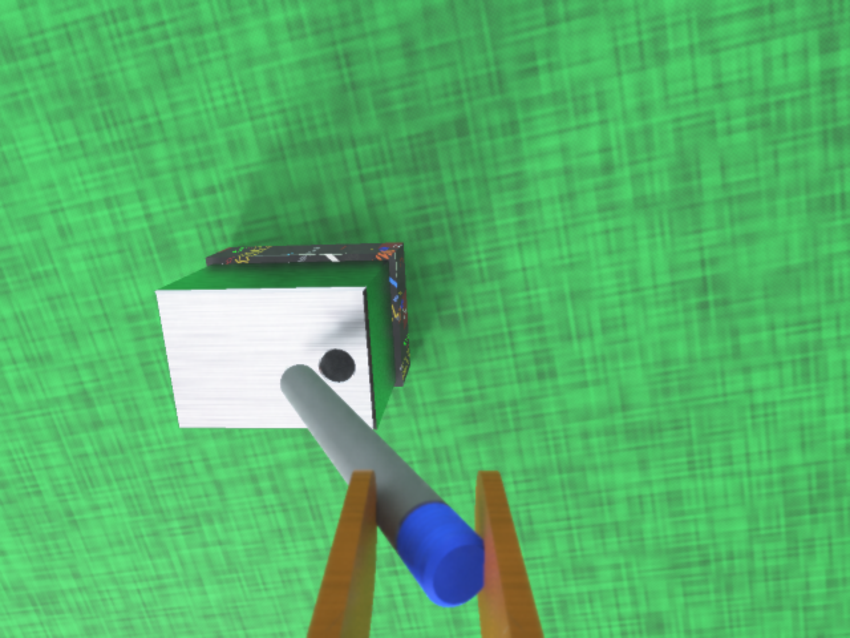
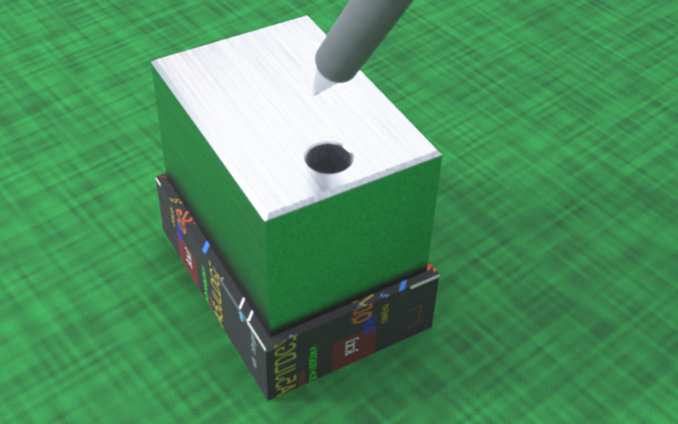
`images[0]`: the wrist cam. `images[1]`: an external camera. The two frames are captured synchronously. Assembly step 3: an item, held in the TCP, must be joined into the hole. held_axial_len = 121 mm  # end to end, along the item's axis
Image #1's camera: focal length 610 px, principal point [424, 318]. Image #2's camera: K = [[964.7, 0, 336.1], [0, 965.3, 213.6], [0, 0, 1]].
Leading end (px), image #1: [286, 368]
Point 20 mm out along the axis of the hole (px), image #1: [321, 390]
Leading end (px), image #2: [313, 94]
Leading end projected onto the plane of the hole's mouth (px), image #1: [295, 358]
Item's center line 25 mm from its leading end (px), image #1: [304, 389]
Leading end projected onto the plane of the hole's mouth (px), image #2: [313, 122]
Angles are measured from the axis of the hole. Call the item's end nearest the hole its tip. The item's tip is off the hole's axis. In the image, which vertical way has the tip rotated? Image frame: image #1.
Down
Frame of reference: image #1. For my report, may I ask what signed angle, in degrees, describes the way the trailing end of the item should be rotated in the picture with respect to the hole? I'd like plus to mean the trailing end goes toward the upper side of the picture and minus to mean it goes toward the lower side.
-6°
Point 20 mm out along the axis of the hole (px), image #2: [330, 93]
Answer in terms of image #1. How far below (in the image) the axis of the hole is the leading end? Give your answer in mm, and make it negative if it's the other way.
-2.5
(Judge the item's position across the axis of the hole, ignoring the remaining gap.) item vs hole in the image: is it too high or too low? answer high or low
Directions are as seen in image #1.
high
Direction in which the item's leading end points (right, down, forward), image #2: [-0.33, 0.33, 0.88]
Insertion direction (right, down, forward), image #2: [-0.02, 0.71, 0.70]
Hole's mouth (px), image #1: [337, 366]
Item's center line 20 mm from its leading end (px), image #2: [340, 57]
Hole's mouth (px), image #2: [328, 157]
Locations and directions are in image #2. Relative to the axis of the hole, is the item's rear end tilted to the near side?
Yes
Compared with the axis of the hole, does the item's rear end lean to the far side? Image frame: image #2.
No
